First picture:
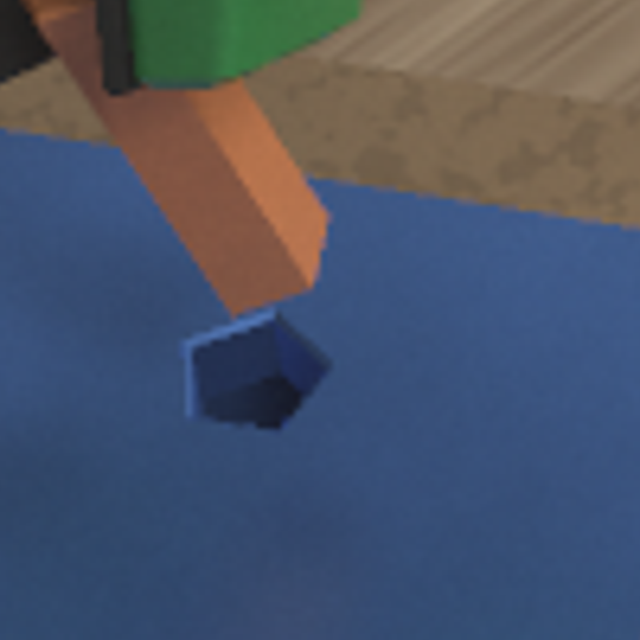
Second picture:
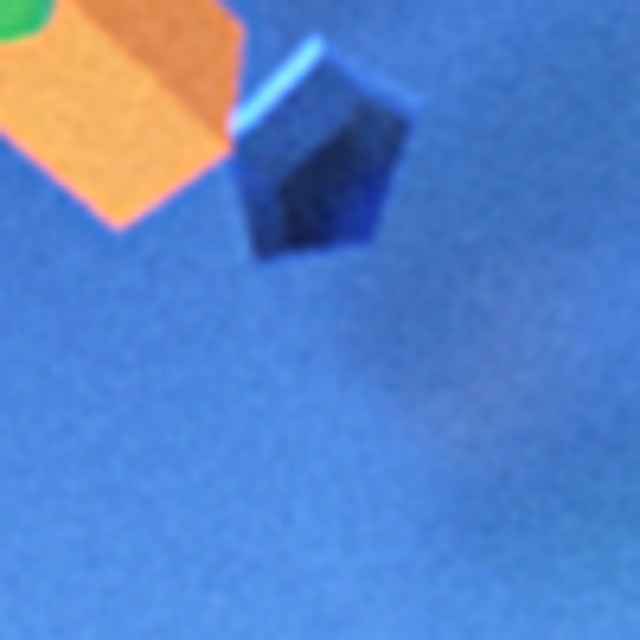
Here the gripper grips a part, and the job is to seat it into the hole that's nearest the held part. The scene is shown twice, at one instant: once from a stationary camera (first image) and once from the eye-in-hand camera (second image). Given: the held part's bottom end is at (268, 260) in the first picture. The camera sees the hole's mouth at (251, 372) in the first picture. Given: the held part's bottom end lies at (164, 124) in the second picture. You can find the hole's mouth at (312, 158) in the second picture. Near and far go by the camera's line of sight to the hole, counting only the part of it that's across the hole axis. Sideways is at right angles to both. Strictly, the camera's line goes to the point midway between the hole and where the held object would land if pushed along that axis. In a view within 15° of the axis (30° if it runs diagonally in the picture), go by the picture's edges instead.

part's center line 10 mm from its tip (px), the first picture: (201, 158)
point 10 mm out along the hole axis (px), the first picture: (234, 263)
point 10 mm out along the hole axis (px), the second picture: (203, 66)
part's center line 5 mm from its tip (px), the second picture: (82, 49)
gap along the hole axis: 12.3 mm
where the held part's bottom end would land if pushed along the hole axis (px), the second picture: (302, 232)
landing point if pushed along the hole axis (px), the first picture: (289, 395)
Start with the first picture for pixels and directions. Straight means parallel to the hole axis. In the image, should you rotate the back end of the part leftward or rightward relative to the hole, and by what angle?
Rightward, 16.1°
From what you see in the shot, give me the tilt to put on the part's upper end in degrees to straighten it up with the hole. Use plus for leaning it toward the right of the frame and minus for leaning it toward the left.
16.1°
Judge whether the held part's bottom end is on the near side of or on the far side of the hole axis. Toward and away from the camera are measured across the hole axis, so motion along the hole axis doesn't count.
near side
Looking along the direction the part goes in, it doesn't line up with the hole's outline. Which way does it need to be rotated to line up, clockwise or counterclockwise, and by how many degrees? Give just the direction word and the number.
clockwise 22.2
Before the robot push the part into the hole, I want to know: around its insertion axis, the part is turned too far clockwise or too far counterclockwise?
Too far counterclockwise
